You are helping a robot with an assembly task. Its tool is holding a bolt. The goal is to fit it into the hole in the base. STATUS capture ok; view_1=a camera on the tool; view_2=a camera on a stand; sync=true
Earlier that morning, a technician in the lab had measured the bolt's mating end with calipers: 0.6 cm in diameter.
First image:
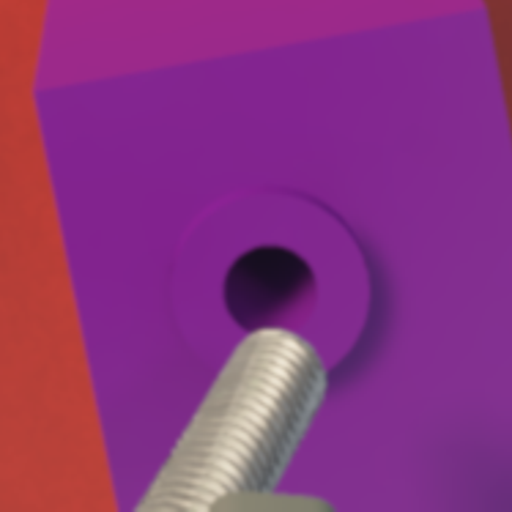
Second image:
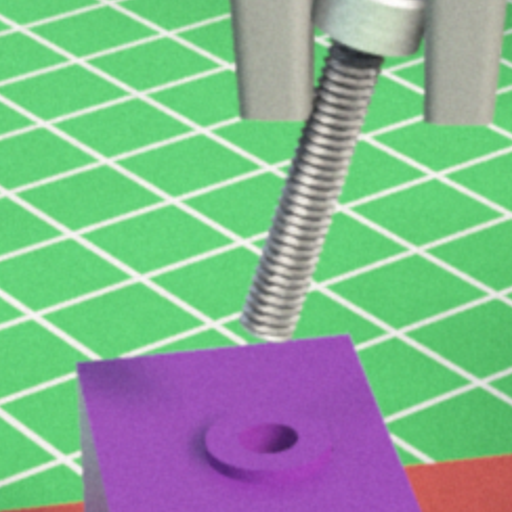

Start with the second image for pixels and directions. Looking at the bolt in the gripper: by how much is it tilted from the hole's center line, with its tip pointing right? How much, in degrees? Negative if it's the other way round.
-18

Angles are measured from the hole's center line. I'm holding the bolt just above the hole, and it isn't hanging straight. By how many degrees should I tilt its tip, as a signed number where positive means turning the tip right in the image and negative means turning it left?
18°

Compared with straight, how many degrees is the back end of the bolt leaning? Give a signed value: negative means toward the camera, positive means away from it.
+2°

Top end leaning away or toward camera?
away

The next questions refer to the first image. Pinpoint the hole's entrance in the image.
(270, 291)

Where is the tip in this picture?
(280, 373)

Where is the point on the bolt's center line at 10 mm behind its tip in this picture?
(233, 453)

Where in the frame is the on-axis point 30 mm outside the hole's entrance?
(296, 509)

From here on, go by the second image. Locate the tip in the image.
(265, 329)

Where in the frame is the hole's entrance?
(268, 438)

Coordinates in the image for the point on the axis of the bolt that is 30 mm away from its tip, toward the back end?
(352, 66)

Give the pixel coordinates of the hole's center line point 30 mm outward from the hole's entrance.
(260, 177)

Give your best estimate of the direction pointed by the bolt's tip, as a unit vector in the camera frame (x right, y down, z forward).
[-0.30, 0.89, 0.34]

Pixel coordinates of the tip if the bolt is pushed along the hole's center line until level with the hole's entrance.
(268, 438)

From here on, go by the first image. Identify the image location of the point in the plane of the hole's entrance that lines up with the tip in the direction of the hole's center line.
(270, 291)

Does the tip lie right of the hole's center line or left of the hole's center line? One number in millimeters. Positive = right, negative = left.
0.0
